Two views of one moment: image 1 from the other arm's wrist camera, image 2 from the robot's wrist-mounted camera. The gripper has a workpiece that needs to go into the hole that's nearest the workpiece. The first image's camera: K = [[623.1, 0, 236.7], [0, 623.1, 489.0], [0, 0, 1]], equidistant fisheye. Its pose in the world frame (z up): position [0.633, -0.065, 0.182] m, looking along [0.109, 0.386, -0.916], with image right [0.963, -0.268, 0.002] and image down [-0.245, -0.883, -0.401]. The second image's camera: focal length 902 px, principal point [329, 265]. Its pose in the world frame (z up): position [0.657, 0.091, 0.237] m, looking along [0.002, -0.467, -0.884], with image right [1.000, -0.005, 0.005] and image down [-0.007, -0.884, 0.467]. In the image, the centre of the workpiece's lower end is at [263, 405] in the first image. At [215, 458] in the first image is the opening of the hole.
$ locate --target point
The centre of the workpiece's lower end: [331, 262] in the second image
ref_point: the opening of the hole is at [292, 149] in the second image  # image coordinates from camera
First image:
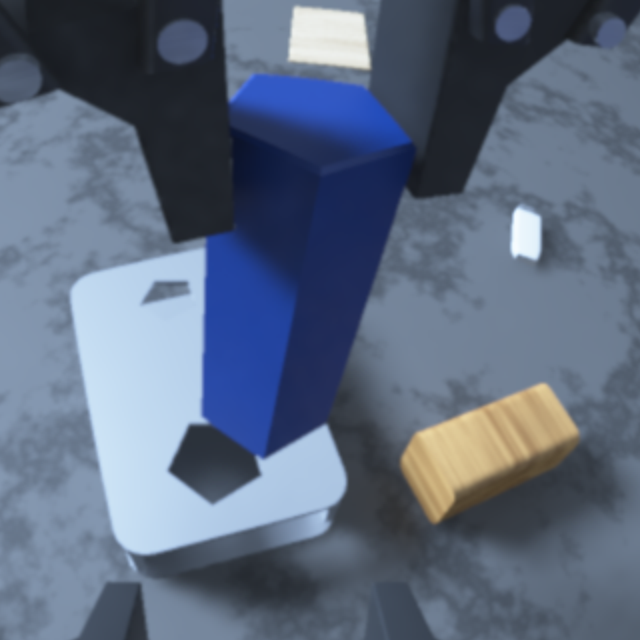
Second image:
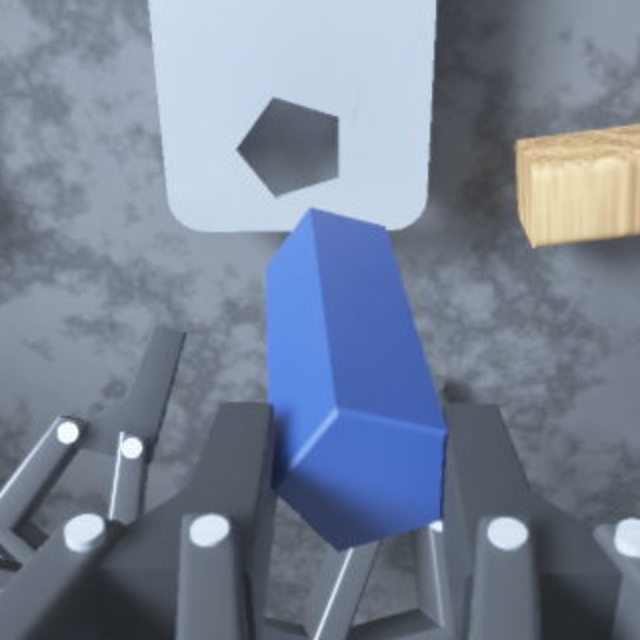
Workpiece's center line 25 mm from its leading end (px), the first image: [276, 331]
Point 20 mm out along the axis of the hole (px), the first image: [213, 423]
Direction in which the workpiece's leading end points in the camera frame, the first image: [-0.06, 0.43, 0.90]
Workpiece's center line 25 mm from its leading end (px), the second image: [341, 321]
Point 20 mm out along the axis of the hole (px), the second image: [289, 180]
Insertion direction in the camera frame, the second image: [0.00, -0.47, 0.88]
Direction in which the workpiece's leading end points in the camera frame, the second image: [-0.07, -0.45, 0.89]
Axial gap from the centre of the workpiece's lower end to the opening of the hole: 41.1 mm
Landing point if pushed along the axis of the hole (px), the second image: [330, 187]
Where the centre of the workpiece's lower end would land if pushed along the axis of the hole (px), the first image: [257, 482]

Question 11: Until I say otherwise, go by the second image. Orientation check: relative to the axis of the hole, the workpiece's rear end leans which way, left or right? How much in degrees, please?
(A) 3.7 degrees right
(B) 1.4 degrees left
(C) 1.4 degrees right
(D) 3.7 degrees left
A

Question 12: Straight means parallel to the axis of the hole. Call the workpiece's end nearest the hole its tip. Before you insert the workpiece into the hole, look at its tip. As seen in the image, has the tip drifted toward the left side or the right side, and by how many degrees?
The left side, 3.7 degrees

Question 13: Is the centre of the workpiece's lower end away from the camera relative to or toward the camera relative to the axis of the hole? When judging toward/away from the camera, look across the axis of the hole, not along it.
Away

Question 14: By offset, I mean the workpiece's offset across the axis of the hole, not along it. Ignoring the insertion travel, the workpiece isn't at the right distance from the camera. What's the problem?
It's too far from the camera.

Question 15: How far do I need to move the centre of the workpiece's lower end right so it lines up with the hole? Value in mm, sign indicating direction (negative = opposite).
-9.9

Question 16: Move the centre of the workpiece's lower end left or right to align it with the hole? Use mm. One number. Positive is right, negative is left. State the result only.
-9.9

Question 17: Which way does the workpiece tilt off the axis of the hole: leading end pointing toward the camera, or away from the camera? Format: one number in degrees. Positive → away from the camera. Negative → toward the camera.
+1.1

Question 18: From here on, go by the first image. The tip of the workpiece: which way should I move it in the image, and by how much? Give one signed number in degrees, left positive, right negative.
-3.4°
